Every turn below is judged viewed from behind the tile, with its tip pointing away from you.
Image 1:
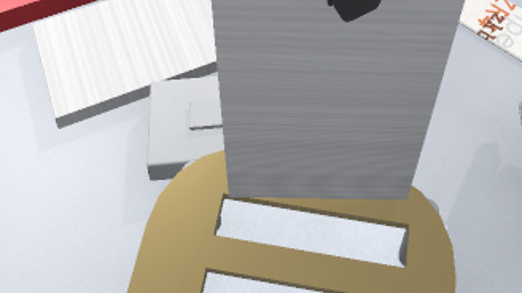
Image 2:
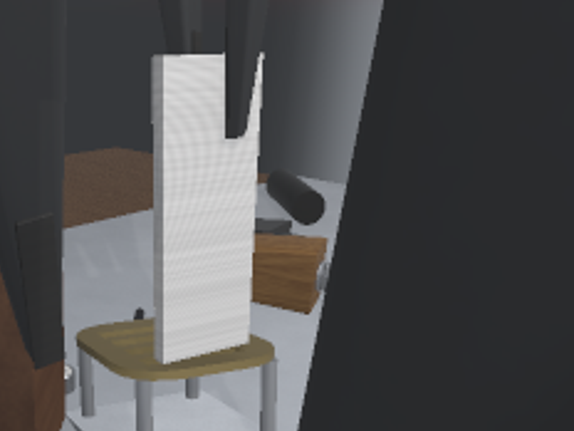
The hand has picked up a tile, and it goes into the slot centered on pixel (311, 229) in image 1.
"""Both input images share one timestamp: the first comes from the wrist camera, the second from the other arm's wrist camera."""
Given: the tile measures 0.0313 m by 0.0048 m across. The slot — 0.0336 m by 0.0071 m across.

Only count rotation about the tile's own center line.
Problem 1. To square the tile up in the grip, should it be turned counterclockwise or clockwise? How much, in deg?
Counterclockwise, 29 degrees
